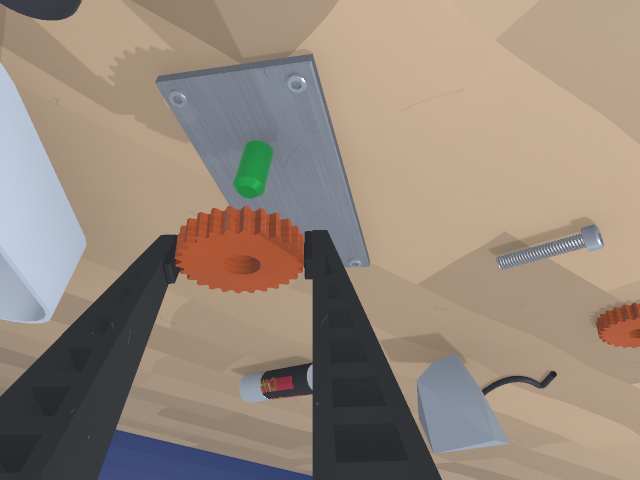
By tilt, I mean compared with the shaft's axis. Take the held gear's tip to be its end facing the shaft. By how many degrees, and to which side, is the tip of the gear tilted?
10° to the left
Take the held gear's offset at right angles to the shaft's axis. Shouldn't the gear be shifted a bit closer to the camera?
No
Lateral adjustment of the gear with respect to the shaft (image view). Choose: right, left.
Left
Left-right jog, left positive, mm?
2 mm
